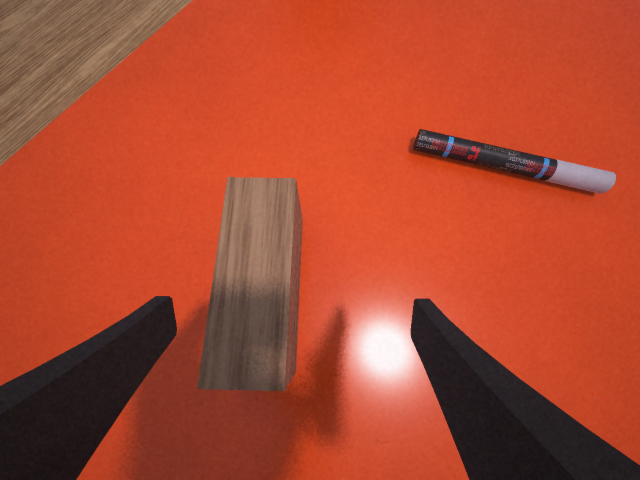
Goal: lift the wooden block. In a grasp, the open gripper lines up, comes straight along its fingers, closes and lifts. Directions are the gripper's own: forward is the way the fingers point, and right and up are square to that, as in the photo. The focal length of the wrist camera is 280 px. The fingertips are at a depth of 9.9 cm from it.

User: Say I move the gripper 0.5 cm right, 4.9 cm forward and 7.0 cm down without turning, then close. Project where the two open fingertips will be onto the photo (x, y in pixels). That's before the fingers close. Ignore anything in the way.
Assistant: (241, 373) and (383, 375)

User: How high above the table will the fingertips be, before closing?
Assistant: 1.0 cm

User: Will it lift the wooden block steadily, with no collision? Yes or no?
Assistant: No

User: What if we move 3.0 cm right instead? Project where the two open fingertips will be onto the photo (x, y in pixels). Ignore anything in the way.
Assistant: (259, 315) and (498, 317)

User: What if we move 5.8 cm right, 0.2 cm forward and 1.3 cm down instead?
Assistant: (337, 343) and (564, 346)

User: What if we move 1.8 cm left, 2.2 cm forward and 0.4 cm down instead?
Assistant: (160, 293) and (353, 295)

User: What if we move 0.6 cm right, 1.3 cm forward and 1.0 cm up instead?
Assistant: (203, 273) and (421, 275)
